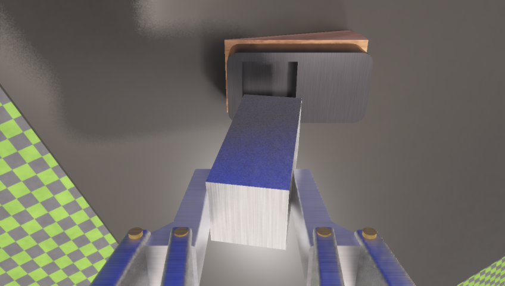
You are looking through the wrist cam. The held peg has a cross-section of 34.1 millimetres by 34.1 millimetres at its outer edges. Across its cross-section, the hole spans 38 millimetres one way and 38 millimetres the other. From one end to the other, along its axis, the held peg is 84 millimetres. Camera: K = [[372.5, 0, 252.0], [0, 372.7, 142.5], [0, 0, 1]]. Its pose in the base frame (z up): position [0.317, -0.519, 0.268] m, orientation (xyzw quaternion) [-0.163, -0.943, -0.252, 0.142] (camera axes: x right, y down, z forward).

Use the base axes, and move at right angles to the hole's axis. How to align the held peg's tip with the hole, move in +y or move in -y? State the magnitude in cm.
-y, 0.65 cm

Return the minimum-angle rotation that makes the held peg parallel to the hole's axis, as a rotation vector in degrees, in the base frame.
[3, -11, -2]

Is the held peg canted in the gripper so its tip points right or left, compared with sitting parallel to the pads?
Right

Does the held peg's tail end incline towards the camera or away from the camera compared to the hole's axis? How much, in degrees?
Away, 4°

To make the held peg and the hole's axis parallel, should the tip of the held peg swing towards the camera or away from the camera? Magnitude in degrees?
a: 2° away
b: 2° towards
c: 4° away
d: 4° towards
c

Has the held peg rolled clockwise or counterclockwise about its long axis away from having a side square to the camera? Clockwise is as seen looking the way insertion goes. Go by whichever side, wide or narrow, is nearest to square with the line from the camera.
Counterclockwise

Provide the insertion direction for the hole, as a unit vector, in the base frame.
[-0.34, 0.09, -0.94]

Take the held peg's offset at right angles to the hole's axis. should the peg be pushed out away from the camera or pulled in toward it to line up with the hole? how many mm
pulled in toward the camera, 6.6 mm

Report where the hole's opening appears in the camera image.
(269, 88)

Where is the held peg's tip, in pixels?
(272, 121)

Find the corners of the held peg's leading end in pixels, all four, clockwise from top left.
(244, 94), (301, 98), (298, 147), (245, 142)

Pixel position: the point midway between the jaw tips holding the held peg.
(252, 187)

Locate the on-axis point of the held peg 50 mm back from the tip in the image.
(259, 170)

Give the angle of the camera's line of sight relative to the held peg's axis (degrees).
30°

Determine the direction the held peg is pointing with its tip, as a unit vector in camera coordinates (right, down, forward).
[0.17, -0.54, 0.83]

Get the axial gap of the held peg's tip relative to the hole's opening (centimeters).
4.24 cm

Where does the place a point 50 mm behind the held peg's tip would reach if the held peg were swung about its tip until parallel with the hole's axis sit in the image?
(276, 162)

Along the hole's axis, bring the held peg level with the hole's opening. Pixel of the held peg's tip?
(269, 97)
